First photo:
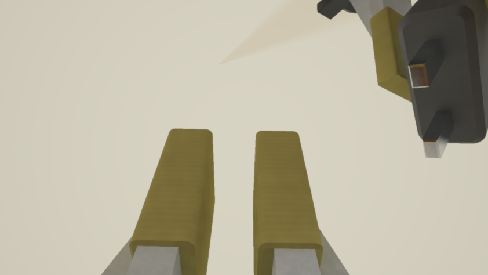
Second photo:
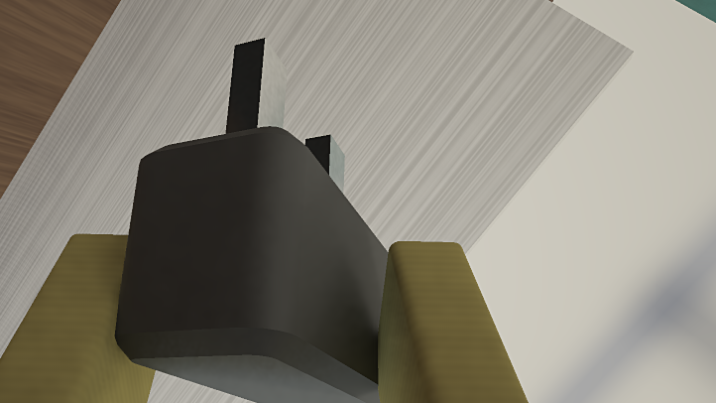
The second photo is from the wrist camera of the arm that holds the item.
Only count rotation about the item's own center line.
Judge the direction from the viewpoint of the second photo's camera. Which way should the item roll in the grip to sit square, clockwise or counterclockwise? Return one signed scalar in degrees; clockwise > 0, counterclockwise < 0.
25
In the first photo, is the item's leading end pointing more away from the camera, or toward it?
Toward
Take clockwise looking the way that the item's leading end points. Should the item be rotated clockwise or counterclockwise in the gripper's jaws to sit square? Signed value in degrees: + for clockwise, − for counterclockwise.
25
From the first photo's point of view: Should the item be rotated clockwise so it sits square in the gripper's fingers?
No
